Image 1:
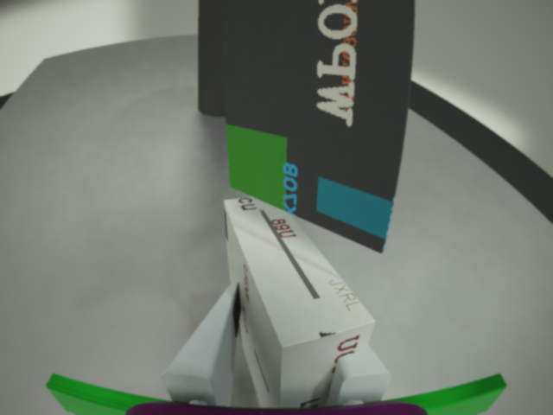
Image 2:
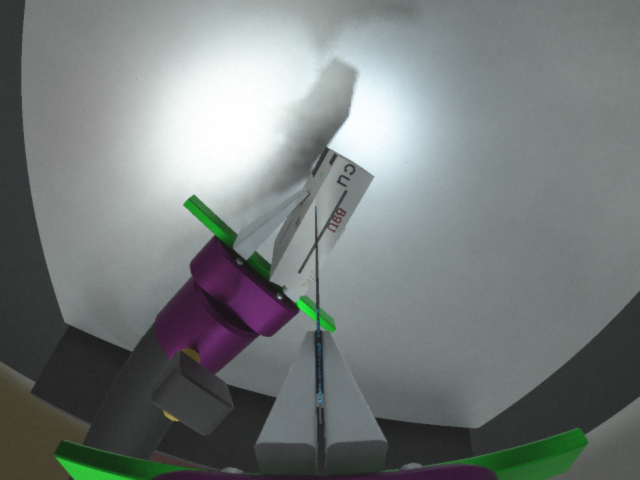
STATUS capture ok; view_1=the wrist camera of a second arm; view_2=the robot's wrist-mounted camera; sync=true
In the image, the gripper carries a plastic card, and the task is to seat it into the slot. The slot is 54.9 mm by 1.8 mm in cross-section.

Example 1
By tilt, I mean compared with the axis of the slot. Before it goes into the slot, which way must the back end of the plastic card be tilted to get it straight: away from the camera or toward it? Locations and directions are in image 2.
The back end must be tilted 2° toward the camera.
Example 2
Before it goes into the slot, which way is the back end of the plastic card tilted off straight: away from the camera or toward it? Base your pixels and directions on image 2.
The back end is tilted 2° away from the camera.
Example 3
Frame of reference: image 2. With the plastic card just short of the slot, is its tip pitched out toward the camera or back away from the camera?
Out toward the camera
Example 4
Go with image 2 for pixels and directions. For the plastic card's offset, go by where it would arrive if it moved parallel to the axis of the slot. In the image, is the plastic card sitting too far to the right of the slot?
No
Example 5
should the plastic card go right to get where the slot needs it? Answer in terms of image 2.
yes
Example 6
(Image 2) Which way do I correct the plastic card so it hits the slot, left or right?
right
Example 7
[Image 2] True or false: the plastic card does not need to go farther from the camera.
True
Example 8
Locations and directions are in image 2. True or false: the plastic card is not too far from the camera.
False
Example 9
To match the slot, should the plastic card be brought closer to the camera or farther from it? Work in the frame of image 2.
Closer
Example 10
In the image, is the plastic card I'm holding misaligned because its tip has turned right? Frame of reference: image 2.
Yes
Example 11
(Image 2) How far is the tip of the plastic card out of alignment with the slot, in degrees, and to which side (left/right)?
4 degrees, right
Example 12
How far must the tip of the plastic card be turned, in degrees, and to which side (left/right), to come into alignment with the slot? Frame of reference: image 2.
4 degrees, left
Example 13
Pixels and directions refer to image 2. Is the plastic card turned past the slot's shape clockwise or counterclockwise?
counterclockwise
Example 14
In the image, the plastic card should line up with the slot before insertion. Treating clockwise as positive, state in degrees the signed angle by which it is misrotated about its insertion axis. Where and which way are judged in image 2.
-30°
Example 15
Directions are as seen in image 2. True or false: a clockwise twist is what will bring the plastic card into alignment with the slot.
True
